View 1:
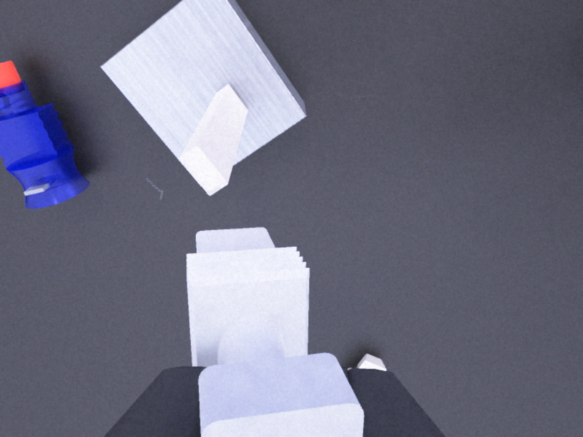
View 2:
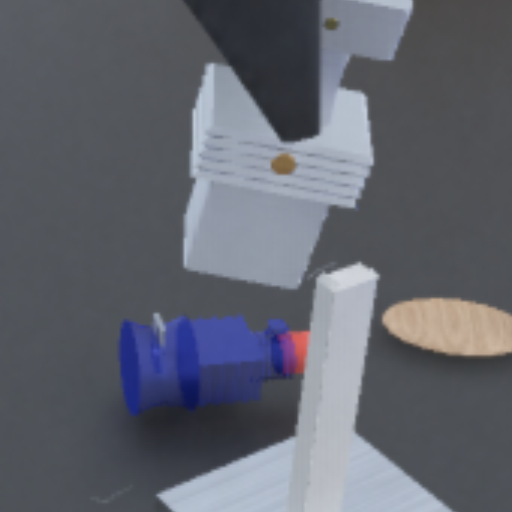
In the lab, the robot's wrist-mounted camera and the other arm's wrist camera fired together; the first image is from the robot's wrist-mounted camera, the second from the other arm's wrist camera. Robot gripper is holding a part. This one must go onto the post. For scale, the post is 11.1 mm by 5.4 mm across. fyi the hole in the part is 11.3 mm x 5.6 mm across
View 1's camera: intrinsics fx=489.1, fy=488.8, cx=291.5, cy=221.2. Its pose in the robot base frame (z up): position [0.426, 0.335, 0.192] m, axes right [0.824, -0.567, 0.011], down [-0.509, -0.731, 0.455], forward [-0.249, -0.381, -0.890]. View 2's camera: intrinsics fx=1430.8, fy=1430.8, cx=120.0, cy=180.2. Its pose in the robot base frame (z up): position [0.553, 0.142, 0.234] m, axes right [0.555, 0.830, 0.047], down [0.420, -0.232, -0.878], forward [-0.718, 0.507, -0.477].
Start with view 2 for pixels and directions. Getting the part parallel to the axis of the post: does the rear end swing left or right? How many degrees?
Left, 10°
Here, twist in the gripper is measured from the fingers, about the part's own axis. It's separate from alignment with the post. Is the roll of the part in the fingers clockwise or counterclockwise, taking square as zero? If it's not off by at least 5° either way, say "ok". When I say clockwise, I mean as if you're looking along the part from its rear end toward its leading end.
ok
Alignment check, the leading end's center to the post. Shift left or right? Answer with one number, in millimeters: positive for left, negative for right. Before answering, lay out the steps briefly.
Leading end at [240, 251], post at [348, 272]
Gap along the axis ≈ 7.3 mm
Pushed straight on, it lands at [237, 284]
Its miss has a component of 108.3 px left
Scale that way ≈ 5.33 px/mm
Offset = 108.3 / 5.33 = 20.3 mm
=> -20.3
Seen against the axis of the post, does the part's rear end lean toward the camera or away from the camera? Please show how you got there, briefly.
If it were straight, the part would be seen about 59° from end-on
It's seen about 50° from end-on
Its rear end leans 59 - 50 = 9° toward the camera, so its leading end points away from the camera
=> Toward
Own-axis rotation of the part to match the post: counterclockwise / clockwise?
Counterclockwise
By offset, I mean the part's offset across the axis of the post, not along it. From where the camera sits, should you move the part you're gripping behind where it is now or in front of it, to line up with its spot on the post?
Behind
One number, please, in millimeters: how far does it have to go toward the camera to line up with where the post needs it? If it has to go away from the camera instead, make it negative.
-9.6 mm
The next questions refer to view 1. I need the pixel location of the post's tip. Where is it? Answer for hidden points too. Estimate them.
[202, 173]
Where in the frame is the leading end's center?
[233, 273]
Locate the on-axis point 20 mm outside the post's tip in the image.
[186, 212]
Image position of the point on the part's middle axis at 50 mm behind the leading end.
[267, 423]
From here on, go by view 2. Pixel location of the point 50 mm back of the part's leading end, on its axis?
[316, 30]
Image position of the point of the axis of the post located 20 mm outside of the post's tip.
[361, 180]
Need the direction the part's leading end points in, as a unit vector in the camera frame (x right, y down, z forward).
[-0.19, 0.75, 0.63]
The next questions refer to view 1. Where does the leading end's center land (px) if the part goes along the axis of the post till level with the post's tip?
[236, 256]
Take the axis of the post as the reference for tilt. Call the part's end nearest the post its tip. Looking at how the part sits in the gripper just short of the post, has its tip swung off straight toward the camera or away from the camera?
Its tip has swung 12° away from the camera.
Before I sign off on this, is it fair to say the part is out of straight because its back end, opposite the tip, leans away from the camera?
No
